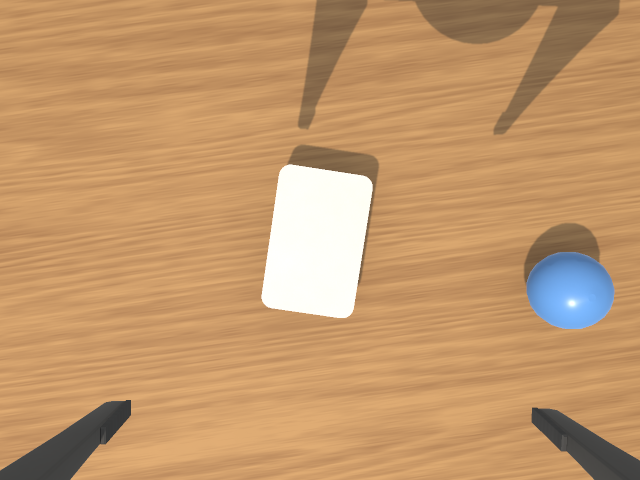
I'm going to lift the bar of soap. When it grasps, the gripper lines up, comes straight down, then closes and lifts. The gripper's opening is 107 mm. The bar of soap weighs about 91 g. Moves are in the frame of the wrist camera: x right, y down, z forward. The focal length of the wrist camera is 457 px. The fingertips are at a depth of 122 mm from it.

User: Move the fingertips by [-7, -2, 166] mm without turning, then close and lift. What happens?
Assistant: A finger catches its edge, and pushes it aside.
